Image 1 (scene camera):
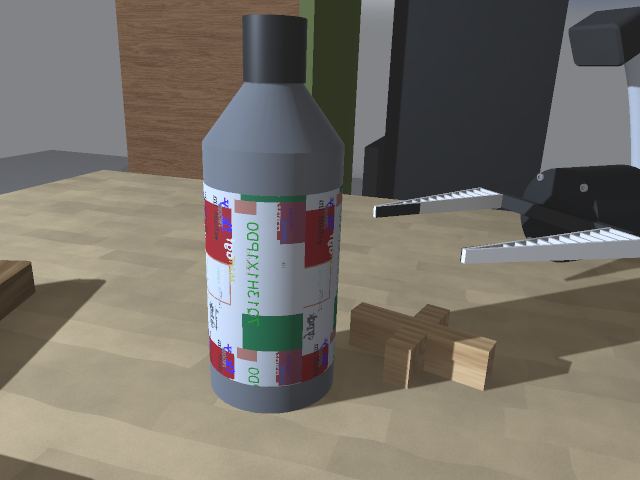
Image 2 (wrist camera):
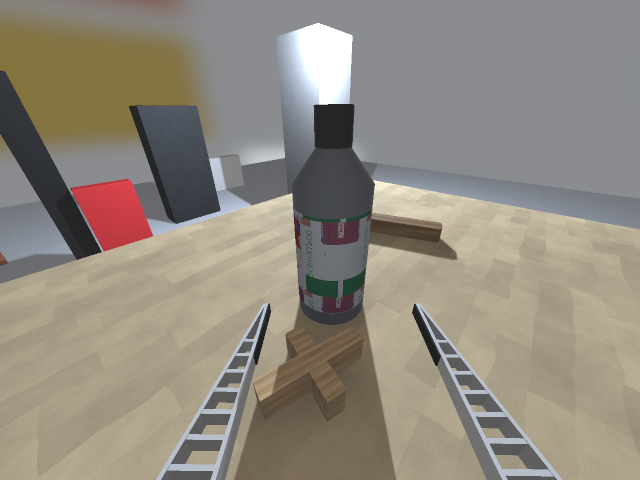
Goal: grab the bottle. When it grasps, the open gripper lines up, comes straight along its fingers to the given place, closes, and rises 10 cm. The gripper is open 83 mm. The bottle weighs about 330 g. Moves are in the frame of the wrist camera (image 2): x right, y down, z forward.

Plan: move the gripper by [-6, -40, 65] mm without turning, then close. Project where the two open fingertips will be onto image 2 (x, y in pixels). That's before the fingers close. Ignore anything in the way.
[280, 239] and [376, 239]

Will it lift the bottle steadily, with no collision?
Yes
